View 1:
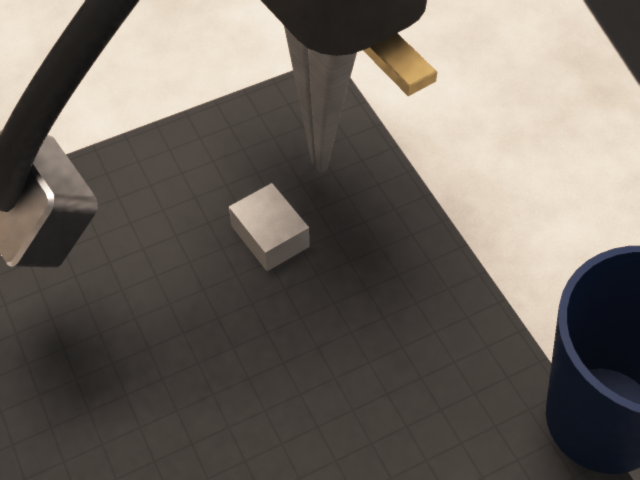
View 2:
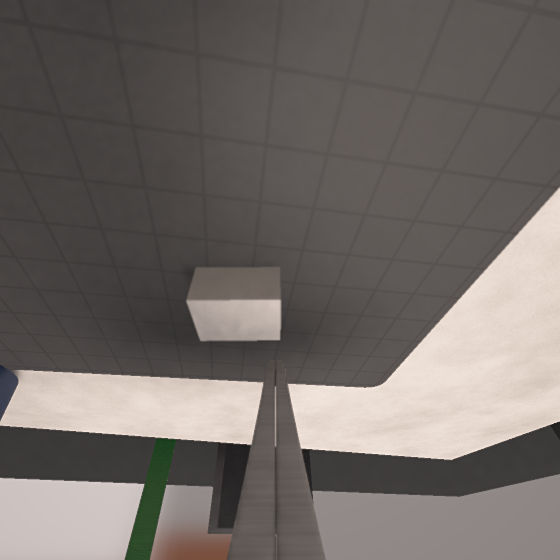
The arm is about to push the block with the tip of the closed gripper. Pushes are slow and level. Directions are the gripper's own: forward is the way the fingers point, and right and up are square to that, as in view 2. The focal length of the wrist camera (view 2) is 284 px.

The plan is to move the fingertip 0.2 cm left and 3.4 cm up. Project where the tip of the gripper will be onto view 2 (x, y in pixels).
(271, 317)

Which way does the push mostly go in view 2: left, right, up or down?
up

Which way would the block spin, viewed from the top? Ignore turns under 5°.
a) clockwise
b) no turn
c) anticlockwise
c

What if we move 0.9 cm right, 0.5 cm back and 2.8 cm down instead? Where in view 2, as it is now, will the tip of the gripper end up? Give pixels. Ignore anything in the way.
(293, 396)

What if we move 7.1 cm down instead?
(275, 416)
